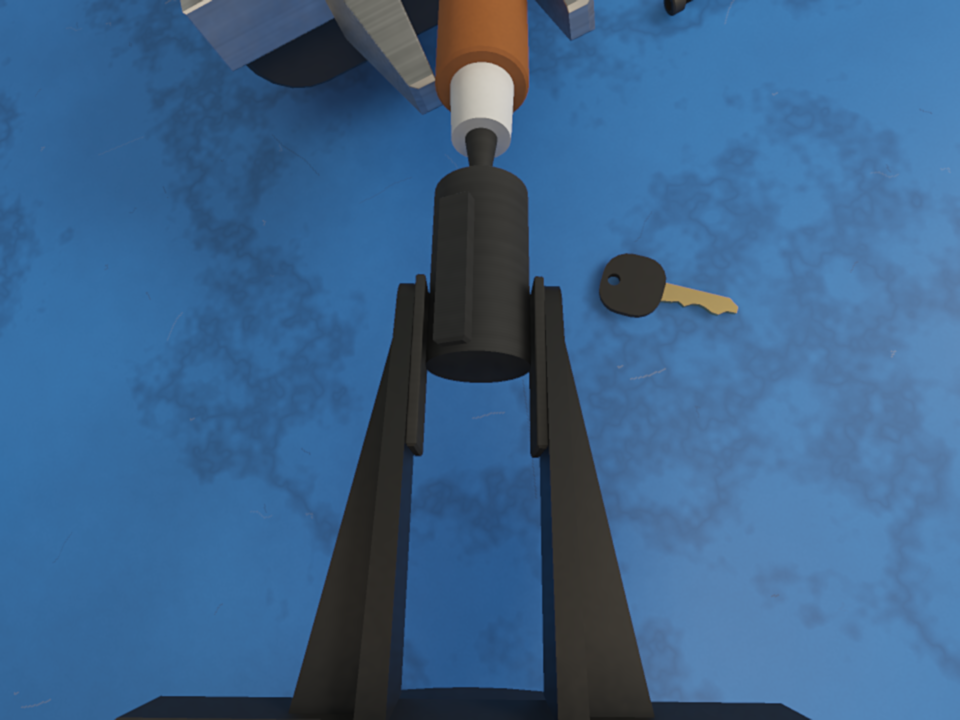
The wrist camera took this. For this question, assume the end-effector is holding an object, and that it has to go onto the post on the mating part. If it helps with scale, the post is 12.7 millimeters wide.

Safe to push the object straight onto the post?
Yes. It's lined up and straight, so push it straight on.
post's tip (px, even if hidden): [480, 175]
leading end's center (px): [481, 195]
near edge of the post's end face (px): [480, 168]
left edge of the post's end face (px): [470, 175]
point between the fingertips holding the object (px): [479, 289]
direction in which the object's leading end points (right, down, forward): [0.01, -0.95, 0.33]
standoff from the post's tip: 4.3 mm
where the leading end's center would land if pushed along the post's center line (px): [481, 176]
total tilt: 0°
